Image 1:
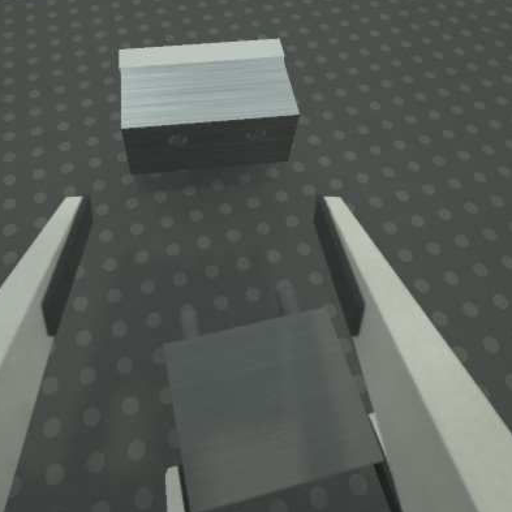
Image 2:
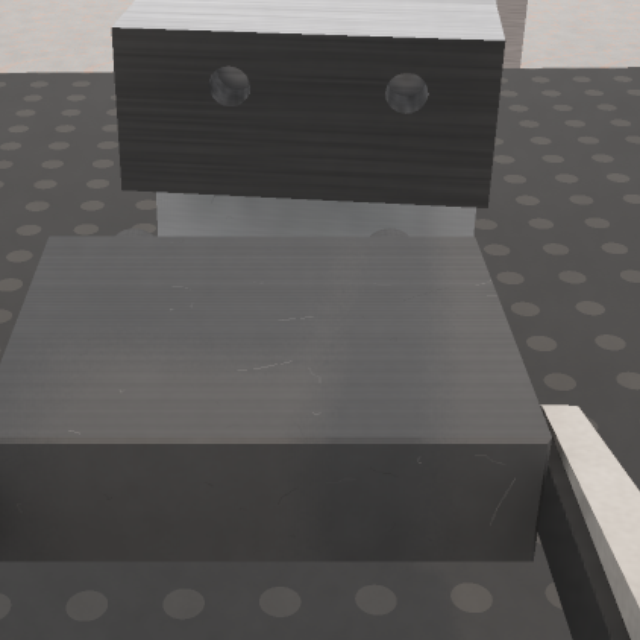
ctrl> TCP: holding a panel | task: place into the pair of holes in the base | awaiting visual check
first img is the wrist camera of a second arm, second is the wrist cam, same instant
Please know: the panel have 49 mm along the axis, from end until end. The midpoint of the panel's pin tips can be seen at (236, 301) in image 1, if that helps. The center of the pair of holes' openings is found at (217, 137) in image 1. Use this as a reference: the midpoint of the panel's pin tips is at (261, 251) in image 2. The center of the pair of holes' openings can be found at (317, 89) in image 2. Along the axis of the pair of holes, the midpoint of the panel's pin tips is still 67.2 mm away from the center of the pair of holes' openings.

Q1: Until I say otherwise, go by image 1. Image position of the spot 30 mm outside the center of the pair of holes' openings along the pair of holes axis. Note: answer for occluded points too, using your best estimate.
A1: (226, 201)
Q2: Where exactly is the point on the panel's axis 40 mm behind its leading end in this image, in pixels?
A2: (275, 446)
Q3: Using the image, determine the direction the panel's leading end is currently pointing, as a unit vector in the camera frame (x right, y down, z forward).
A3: [-0.22, -0.77, 0.60]
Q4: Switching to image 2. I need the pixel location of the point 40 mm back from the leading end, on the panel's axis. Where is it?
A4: (261, 440)
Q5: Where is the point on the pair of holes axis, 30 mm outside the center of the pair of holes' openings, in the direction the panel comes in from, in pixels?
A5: (302, 151)
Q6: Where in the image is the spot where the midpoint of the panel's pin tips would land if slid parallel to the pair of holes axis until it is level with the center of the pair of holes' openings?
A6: (306, 83)
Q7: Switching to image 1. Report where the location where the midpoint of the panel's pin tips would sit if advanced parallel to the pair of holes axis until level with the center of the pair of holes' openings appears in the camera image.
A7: (212, 135)
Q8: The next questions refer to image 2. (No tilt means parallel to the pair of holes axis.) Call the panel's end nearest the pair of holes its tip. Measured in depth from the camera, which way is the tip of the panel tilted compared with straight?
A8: Away from the camera
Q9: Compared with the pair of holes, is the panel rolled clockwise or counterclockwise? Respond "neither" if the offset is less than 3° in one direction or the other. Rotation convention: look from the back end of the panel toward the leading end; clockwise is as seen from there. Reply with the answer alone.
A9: neither
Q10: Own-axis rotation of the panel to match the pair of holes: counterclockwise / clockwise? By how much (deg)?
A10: 0°
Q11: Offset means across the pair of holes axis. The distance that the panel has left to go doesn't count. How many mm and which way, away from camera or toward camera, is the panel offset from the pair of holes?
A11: 0.6 mm toward the camera.
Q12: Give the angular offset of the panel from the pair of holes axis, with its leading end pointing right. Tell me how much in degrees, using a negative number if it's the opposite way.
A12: -7
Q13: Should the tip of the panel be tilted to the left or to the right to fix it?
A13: The tip should be tilted to the right.
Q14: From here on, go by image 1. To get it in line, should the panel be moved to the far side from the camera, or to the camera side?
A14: To the far side from the camera, 1.3 mm.
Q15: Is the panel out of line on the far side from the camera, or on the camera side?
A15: On the camera side, 1.3 mm.
